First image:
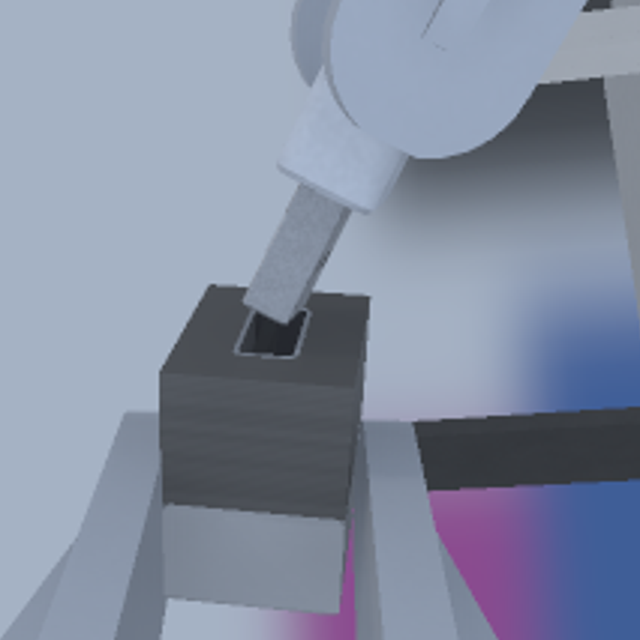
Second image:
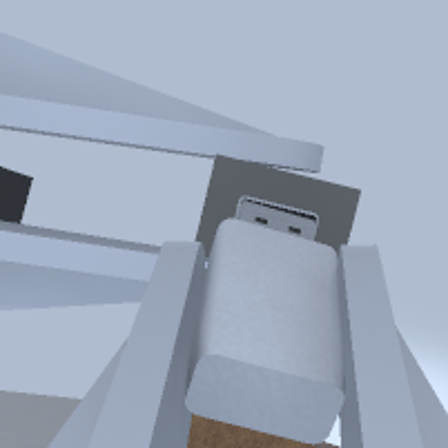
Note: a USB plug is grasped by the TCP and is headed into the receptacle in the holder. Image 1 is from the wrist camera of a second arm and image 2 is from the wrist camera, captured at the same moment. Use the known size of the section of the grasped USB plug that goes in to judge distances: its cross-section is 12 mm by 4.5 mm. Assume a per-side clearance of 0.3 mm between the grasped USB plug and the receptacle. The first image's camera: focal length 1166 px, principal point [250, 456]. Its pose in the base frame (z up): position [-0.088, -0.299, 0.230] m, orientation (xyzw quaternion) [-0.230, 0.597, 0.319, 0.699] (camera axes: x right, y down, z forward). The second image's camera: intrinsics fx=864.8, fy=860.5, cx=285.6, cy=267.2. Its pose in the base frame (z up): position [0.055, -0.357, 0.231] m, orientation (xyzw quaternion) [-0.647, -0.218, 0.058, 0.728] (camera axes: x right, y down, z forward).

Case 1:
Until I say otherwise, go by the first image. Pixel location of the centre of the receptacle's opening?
[274, 330]
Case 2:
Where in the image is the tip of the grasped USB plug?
[273, 305]
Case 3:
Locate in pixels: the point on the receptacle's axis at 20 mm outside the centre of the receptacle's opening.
[281, 115]
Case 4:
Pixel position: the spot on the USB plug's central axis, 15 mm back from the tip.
[346, 158]
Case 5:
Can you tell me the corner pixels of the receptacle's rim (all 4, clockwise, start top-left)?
[257, 306], [307, 310], [293, 357], [237, 352]
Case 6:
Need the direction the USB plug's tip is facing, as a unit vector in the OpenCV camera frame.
[-0.43, 0.85, 0.32]
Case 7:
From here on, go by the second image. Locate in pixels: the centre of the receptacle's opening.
[275, 222]
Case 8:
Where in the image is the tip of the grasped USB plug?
[274, 221]
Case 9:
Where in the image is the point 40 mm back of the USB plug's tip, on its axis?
[266, 367]
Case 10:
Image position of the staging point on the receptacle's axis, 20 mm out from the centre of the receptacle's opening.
[262, 225]
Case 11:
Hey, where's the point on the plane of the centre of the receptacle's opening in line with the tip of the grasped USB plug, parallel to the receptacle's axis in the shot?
[276, 221]
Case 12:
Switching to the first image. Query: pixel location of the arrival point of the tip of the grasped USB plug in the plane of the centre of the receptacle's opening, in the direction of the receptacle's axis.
[273, 330]
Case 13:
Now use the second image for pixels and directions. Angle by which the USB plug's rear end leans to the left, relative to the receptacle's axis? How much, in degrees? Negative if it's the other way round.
-3
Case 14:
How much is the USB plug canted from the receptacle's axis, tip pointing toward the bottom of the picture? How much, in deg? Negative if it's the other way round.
-25
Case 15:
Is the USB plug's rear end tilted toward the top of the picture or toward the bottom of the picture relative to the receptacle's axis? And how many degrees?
Down, 25°
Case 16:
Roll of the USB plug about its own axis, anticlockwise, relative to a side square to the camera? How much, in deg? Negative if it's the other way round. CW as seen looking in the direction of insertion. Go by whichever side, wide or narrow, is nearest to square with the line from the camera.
-14
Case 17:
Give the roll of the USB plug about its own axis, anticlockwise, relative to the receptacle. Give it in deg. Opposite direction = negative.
-5
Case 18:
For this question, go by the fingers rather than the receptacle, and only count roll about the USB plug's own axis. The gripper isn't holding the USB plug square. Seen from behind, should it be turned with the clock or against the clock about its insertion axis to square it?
It should be turned against the clock.
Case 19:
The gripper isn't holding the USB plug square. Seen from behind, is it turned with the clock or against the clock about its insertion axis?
It's turned with the clock.
